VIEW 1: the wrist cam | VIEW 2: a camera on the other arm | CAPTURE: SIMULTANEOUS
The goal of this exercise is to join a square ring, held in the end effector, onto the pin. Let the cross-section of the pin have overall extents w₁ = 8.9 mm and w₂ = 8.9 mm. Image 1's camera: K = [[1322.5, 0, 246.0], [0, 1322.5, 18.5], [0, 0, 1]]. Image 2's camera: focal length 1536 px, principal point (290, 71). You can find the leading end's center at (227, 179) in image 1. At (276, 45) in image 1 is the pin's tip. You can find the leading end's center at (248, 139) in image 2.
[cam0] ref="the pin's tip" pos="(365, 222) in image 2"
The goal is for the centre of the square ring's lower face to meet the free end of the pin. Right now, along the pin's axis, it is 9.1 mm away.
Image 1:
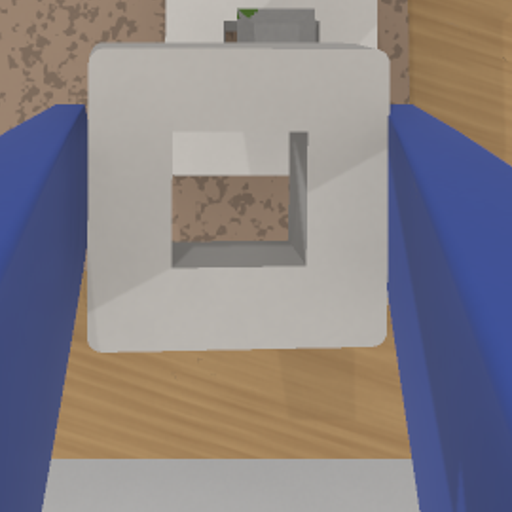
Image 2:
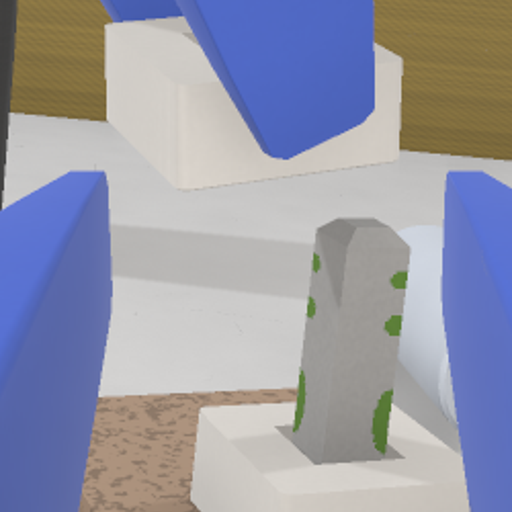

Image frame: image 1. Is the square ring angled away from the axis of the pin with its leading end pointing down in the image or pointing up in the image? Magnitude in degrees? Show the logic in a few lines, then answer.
Leading end at (227, 179)
10 mm back along its center line: (237, 195)
If it were straight, that would be at (226, 179)
The difference has a component of 15.8 px down in the image
At about 10.58 px/mm, that's 15.8 / 10.58 = 1.5 mm
Its rear end leans asin(1.5 / 10) = 9° that way, so its leading end points up in the image
=> up, 9 degrees

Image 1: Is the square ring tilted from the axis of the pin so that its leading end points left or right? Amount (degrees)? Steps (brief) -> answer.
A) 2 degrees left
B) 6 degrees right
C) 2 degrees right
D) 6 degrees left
Leading end at (227, 179)
10 mm back along its center line: (237, 195)
If it were straight, that would be at (226, 179)
The difference has a component of 10.9 px right
At about 10.49 px/mm, that's 10.9 / 10.49 = 1.0 mm
Its rear end leans asin(1.0 / 10) = 6° that way, so its leading end points left
=> D

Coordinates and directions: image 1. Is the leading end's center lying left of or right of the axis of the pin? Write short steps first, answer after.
Leading end at (227, 179), pin at (276, 45)
Gap along the axis ≈ 9.1 mm
Pushed straight on, it lands at (228, 179)
Its miss has a component of 47.6 px left
Scale that way ≈ 9.07 px/mm
Offset = 47.6 / 9.07 = 5.2 mm
=> left

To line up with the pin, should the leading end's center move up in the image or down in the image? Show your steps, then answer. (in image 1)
Leading end at (227, 179), pin at (276, 45)
Gap along the axis ≈ 9.1 mm
Pushed straight on, it lands at (228, 179)
Its miss has a component of 134.3 px down in the image
Scale that way ≈ 9.08 px/mm
Offset = 134.3 / 9.08 = 14.8 mm
=> up

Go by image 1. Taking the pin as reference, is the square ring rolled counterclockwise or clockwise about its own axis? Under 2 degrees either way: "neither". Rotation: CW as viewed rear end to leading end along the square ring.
neither
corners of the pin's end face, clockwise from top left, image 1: (254, 23), (298, 23), (298, 67), (254, 67)
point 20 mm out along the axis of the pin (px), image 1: (281, 24)
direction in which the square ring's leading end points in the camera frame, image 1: [-0.10, -0.03, 0.99]
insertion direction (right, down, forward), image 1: [0.00, 0.12, 0.99]
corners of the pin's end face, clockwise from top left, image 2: (339, 217), (373, 217), (391, 227), (356, 227)
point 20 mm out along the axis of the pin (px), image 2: (384, 64)
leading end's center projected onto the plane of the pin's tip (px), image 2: (240, 211)

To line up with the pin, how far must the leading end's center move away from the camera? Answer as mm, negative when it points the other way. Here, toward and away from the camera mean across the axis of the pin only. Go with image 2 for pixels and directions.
+1.8
